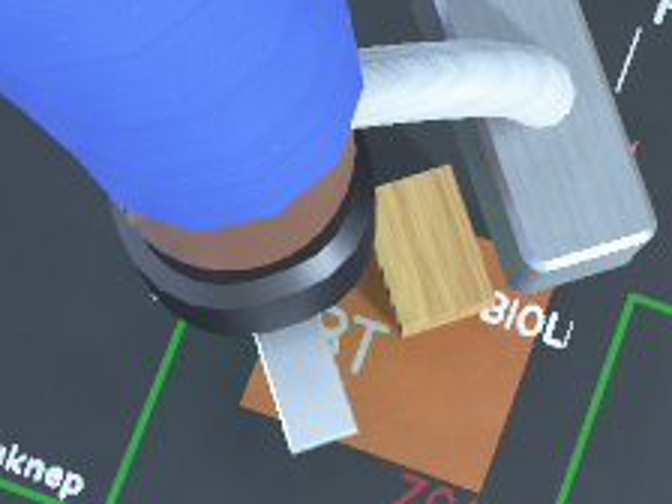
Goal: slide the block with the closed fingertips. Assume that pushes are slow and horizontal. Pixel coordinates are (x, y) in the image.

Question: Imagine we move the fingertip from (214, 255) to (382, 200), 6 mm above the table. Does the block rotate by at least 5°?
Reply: Yes
